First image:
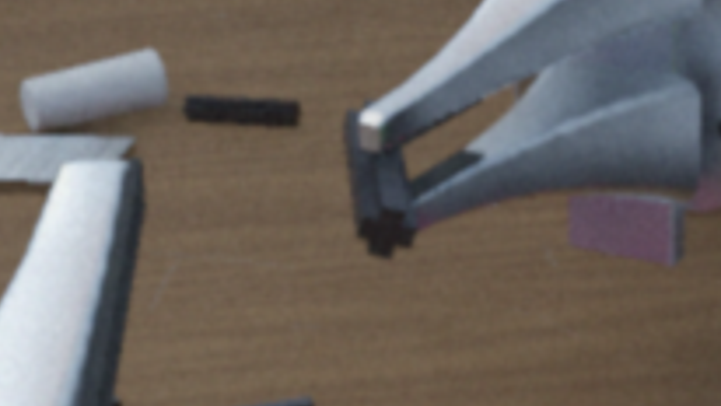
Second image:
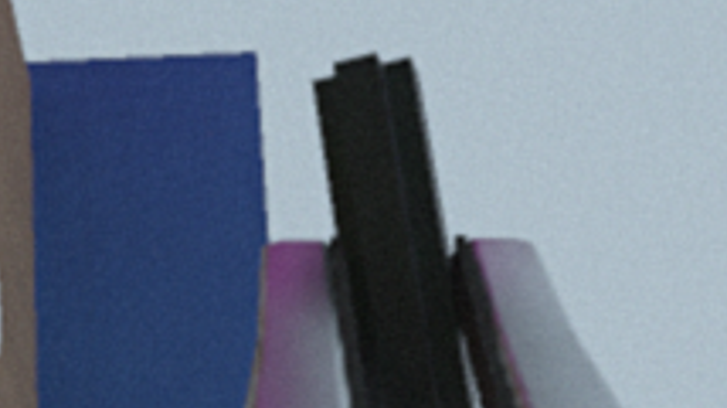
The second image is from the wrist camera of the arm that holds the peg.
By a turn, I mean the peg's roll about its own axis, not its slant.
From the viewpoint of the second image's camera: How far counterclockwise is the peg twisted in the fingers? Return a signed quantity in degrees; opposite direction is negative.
+18
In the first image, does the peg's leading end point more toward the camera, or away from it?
toward
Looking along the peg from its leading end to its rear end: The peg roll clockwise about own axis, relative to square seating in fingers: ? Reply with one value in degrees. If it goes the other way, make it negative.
+18
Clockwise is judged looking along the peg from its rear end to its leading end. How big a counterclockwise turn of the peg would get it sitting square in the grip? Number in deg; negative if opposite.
-18
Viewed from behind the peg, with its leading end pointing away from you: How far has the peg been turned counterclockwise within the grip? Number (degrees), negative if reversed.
+18
